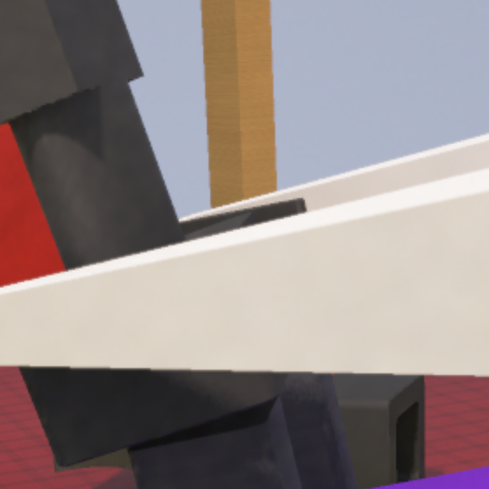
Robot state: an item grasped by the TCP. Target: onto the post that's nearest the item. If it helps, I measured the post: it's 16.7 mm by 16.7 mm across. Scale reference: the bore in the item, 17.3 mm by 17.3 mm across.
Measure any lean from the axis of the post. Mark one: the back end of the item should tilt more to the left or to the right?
right
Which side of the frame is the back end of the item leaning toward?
Left
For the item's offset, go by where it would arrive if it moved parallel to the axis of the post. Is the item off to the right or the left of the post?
It's off to the left.
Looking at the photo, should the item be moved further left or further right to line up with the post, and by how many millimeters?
Further right, 1.9 mm
